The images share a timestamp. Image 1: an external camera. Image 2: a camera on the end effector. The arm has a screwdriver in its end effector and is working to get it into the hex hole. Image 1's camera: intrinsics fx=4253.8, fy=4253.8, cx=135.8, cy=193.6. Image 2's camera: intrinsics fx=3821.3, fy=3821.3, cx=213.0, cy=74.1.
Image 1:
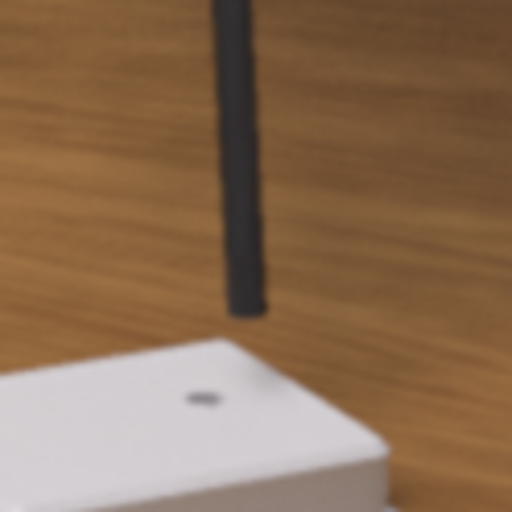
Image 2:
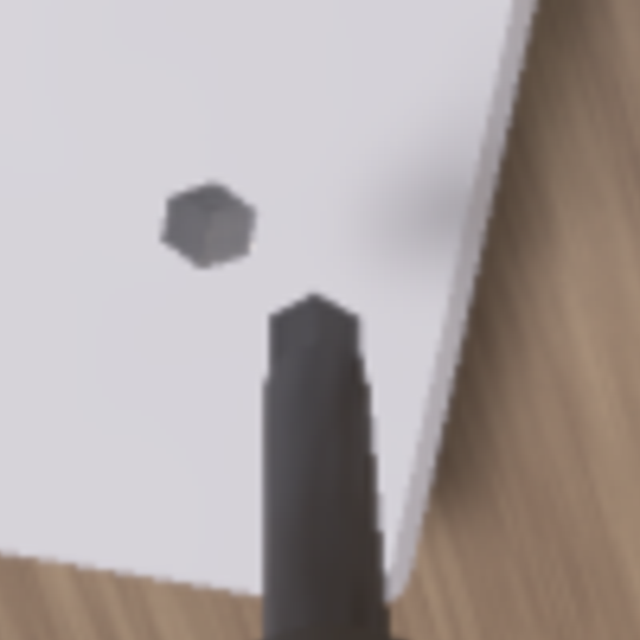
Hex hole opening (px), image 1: (204, 398)
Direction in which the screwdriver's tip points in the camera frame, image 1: [0.05, 0.99, 0.13]
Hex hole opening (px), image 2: (209, 225)
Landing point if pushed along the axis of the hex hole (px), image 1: (244, 391)
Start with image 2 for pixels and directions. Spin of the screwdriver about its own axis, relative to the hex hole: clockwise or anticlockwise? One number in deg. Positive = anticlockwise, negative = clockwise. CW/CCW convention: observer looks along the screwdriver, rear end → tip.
+8
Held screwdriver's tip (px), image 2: (313, 338)
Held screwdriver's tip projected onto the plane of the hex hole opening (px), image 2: (321, 241)
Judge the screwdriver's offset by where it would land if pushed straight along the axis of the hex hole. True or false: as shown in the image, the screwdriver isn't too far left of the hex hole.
True
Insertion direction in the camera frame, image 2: [0.06, -0.45, 0.89]
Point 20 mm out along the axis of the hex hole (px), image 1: (209, 275)
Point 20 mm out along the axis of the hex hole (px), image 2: (187, 390)
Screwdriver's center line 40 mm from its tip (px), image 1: (234, 55)
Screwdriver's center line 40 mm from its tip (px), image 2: (325, 599)
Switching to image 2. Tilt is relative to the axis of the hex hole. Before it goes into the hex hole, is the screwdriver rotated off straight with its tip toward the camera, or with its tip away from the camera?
It's rotated with its tip away from the camera.
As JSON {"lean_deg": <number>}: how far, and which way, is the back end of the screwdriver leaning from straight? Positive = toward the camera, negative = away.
{"lean_deg": 12}
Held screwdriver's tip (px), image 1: (247, 316)
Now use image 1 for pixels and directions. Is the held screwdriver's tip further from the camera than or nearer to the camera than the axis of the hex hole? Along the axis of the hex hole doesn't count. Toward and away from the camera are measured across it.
Further
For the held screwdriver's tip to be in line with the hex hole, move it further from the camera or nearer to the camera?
Nearer
